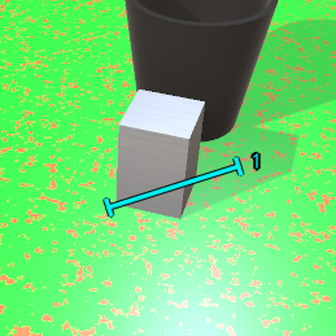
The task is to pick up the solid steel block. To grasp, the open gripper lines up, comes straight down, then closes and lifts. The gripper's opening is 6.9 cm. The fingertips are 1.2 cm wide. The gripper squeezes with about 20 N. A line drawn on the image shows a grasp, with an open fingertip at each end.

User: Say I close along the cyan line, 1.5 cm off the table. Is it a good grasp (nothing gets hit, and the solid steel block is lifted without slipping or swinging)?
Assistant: No
